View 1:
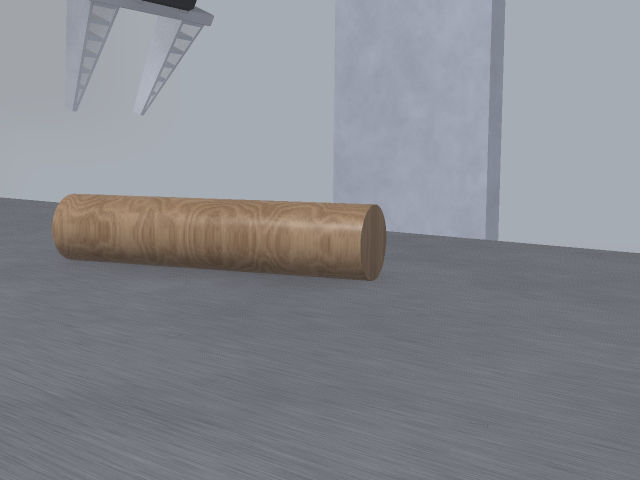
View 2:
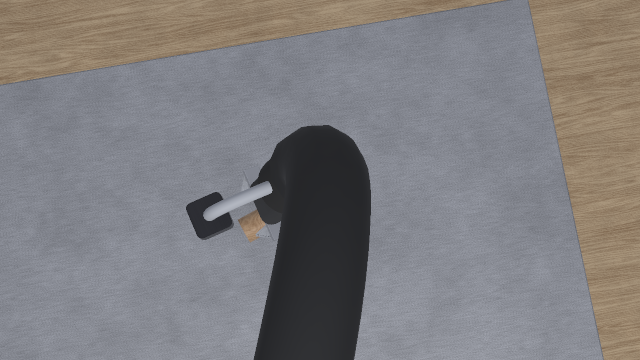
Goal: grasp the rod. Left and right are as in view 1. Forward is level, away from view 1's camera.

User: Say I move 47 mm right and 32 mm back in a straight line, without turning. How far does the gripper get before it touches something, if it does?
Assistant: All the way
